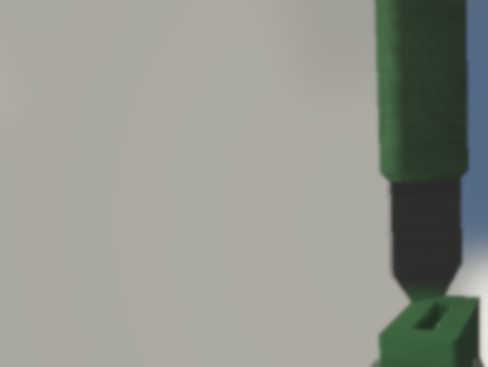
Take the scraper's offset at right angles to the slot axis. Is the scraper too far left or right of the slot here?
left
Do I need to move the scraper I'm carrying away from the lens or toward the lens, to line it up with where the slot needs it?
I need to move it toward the lens.
